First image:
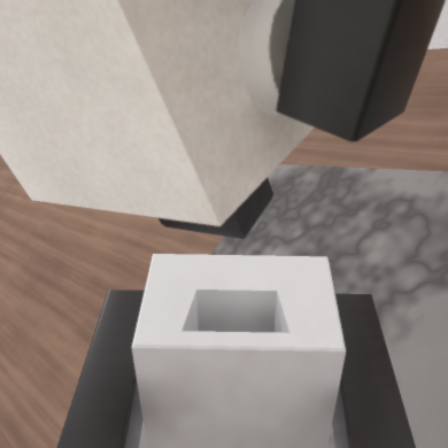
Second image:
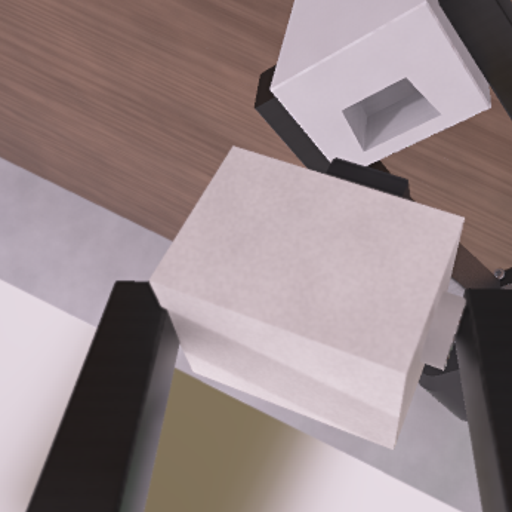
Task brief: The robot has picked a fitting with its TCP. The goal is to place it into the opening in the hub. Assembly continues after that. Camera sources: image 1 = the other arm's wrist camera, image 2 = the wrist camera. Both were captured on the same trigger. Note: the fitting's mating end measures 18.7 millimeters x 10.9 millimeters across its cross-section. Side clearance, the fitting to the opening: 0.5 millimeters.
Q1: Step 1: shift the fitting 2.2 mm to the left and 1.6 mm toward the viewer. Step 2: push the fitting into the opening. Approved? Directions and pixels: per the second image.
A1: Not yet. That move goes the wrong way. Swing the fitting's rear end 16.7 degrees to the right and 12.0 degrees toward the viewer, pivoting on its leading end. Twist it 36.1 degrees anticlockwise, as seen from its rear end. Move the fitting 2.2 mm to the right and 1.6 mm toward the viewer. Then guide it straight in.
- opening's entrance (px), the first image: (236, 310)
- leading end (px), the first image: (221, 213)
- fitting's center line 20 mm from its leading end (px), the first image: (171, 102)
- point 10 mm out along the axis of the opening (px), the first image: (236, 268)
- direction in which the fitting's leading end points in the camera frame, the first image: [0.34, 0.74, 0.58]
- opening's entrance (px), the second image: (387, 114)
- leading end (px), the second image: (371, 185)
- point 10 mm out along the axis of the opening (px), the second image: (385, 142)
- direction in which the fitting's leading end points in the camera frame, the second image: [0.37, -0.79, 0.49]
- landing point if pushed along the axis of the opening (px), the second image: (376, 119)
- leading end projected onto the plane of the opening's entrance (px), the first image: (222, 309)
